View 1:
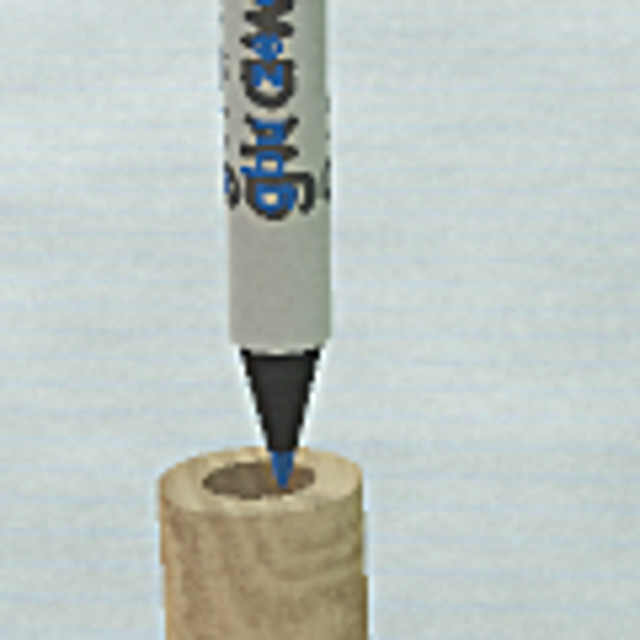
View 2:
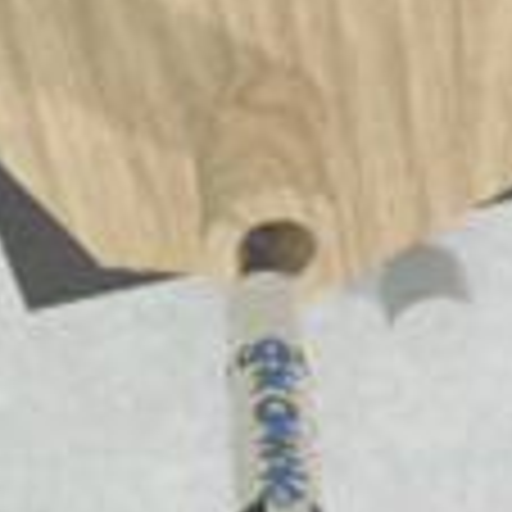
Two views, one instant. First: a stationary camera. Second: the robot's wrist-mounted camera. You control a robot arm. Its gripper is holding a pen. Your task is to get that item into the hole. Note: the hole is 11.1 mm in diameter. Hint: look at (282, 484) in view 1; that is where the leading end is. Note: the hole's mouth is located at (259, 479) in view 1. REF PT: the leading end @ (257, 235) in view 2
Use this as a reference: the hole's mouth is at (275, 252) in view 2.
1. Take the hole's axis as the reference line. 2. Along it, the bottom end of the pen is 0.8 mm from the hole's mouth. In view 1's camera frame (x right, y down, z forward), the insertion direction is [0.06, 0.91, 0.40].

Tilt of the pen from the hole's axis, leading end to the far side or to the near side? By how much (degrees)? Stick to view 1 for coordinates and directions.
4.8° to the far side

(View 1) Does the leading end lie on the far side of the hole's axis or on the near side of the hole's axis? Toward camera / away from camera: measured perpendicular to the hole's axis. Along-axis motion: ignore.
Near side

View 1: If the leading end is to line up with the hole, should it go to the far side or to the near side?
Far side
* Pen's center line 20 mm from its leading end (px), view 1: (279, 288)
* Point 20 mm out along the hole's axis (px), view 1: (249, 279)
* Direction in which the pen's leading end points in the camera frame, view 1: [0.03, 0.88, 0.48]
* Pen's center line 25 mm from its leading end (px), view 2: (266, 351)
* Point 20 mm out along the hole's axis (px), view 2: (289, 352)
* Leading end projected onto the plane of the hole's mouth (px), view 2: (256, 231)
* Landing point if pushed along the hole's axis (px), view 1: (283, 492)

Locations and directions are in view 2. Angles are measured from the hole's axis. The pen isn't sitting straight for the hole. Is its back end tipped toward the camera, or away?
Toward

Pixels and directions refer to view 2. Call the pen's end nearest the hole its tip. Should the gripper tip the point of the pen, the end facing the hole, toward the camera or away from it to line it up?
Toward the camera
